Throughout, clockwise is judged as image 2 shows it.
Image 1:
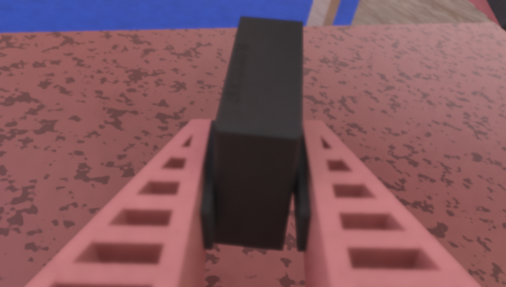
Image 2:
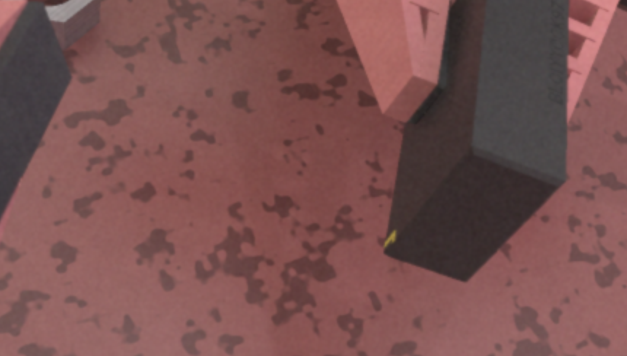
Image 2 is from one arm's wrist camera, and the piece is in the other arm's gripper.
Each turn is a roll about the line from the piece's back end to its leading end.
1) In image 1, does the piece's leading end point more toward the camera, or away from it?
Away
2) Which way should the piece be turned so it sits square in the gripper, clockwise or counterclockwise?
Clockwise
